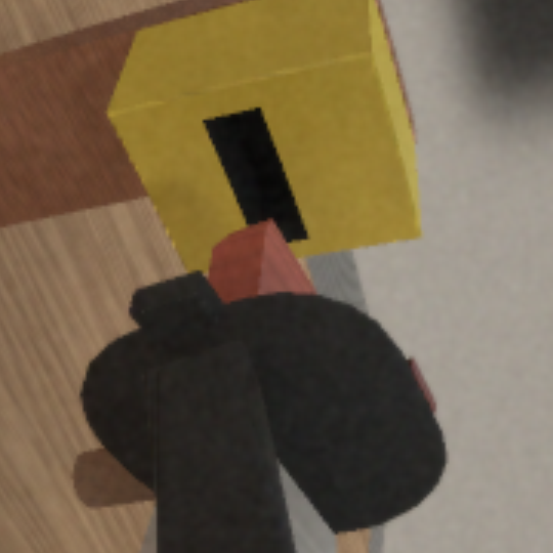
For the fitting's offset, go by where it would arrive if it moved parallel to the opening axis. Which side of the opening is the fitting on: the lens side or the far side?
the lens side
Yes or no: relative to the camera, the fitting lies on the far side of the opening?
No
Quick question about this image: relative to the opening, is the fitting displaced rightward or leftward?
It's displaced rightward.
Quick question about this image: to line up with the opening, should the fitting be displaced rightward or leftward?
It should be displaced leftward.
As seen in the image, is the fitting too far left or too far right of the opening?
Too far right
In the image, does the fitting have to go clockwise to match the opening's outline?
Yes.
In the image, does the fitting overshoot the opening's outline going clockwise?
No.
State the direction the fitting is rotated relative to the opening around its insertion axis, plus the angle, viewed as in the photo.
counterclockwise, 9°
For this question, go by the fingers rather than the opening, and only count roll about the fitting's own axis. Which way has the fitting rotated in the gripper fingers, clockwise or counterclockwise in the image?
Counterclockwise
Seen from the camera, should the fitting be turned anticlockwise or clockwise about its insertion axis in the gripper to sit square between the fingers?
Clockwise
